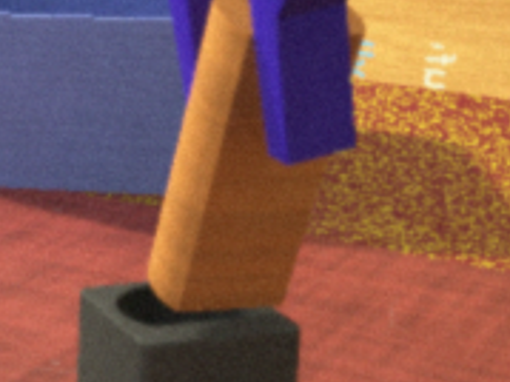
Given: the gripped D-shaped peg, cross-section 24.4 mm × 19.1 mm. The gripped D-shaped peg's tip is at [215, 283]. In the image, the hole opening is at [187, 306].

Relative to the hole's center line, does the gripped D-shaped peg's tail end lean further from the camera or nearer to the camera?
Nearer
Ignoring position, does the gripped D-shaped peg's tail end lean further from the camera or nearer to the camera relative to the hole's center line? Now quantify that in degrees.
17° nearer
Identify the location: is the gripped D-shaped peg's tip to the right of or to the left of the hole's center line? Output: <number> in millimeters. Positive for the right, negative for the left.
4.8
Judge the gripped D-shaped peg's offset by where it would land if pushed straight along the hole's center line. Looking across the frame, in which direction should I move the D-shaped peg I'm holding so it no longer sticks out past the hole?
To the left.
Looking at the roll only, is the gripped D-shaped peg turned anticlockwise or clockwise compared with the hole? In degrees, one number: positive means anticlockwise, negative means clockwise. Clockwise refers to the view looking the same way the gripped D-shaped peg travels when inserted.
-3
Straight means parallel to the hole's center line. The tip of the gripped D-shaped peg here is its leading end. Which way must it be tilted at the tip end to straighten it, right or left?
right
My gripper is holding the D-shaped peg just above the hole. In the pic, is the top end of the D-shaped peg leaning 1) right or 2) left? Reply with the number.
1
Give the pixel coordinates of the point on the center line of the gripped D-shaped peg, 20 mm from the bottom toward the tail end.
[241, 190]
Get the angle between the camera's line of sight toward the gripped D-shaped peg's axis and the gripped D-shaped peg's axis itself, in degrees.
55
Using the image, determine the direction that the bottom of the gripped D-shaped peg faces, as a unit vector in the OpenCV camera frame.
[-0.13, 0.85, 0.51]
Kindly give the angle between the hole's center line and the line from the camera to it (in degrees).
70
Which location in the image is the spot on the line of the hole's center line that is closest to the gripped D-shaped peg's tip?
[188, 279]
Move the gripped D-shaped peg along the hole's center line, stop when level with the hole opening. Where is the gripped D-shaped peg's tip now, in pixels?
[214, 311]
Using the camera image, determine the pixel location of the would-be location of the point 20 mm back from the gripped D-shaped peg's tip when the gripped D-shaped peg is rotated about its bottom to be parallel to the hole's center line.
[221, 174]
